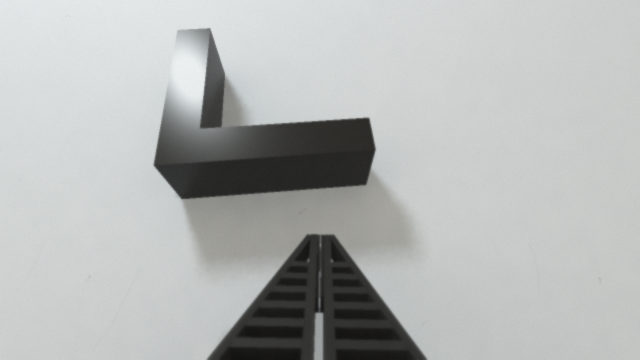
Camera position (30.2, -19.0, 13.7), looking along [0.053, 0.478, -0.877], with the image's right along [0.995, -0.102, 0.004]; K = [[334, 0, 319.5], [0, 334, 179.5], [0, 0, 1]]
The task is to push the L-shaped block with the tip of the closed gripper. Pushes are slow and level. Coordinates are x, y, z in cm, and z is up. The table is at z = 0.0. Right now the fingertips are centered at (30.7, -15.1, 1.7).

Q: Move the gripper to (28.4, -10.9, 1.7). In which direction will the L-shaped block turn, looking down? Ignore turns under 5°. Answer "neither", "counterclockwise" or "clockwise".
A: neither

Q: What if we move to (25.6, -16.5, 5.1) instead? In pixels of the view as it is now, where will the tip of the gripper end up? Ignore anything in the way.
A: (124, 270)

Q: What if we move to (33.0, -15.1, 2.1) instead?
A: (383, 231)
